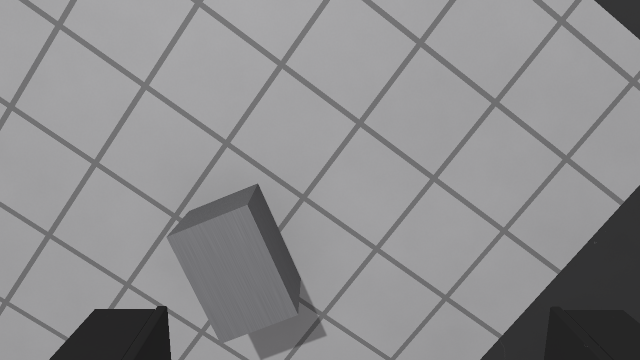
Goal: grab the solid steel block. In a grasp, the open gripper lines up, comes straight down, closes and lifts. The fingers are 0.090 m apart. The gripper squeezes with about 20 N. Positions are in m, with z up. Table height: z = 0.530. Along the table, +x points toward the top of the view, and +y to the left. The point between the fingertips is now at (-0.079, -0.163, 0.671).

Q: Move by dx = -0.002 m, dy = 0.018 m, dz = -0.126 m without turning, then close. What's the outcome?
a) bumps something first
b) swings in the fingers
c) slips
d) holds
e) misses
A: a

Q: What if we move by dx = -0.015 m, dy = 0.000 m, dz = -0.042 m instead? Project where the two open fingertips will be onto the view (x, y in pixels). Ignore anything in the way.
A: (211, 312) and (482, 313)

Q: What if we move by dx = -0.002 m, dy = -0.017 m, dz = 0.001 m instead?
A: (241, 352) and (616, 352)
